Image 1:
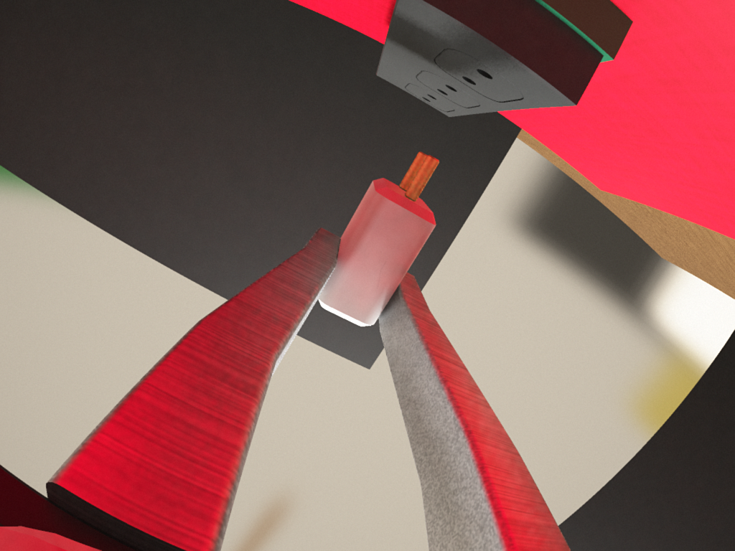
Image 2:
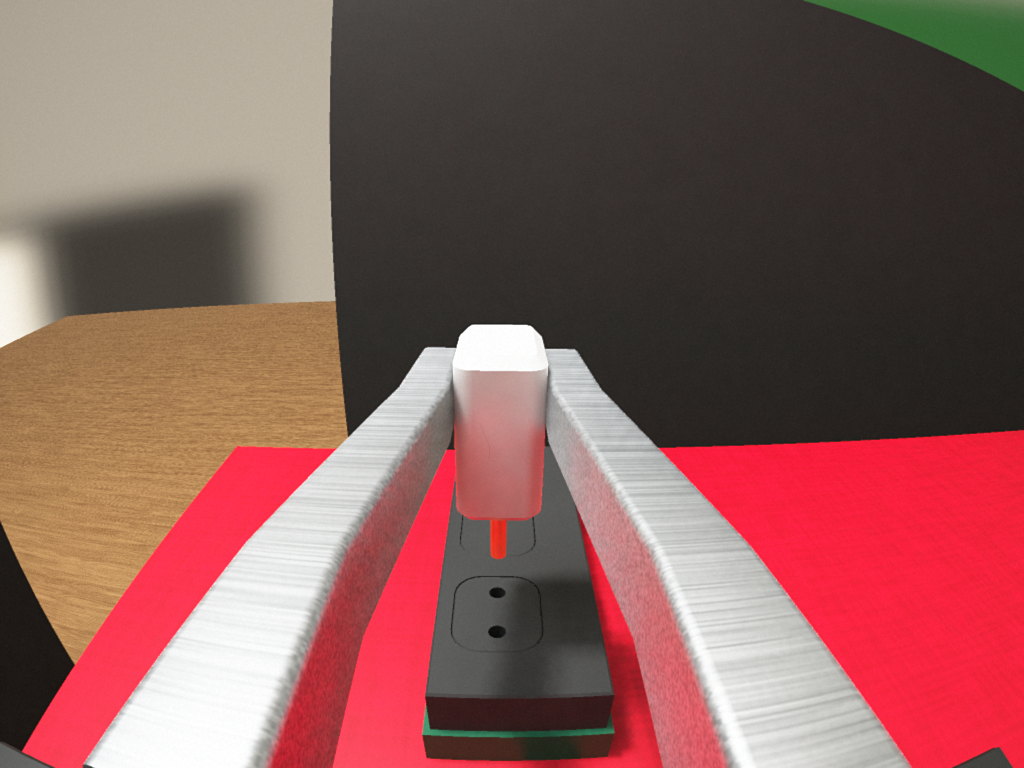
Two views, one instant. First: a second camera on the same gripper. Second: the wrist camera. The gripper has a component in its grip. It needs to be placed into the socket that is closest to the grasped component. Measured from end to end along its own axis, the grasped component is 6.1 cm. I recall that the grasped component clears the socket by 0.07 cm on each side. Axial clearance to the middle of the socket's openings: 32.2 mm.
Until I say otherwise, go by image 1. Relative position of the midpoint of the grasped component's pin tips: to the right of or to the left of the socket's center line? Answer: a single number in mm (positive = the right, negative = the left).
-0.3

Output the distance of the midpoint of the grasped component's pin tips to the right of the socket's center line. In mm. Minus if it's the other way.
-0.3

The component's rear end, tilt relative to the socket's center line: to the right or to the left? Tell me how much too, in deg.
0°

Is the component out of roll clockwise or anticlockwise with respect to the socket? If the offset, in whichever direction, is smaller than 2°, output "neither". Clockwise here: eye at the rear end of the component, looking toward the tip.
neither

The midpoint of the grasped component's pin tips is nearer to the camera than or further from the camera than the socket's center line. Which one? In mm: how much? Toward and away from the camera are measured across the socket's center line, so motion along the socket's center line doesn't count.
0.2 mm nearer
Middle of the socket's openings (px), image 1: (476, 77)
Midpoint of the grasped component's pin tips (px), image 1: (429, 155)
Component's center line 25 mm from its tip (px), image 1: (392, 217)
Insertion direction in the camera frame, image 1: [0.48, -0.82, -0.32]
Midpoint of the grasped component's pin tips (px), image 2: (498, 535)
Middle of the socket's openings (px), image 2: (497, 611)
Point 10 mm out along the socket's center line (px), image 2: (497, 589)
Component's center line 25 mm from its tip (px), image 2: (499, 463)
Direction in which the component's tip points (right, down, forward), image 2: [-0.02, 0.93, 0.37]
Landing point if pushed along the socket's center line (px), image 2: (498, 611)
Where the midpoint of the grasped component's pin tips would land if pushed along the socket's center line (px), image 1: (475, 77)
